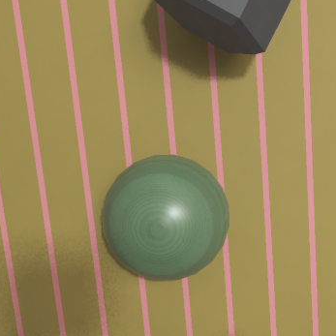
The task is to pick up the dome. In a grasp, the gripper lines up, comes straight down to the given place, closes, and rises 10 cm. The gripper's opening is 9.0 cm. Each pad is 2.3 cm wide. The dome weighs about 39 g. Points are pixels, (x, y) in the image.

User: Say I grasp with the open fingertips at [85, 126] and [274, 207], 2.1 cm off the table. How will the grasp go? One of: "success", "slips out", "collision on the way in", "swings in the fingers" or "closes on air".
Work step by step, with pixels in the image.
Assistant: Way in: clear.
The fingers overlap it by 0.6 cm from their tips.
They meet a corner or a slope.
That's too steep for friction to hold.
Answer: slips out
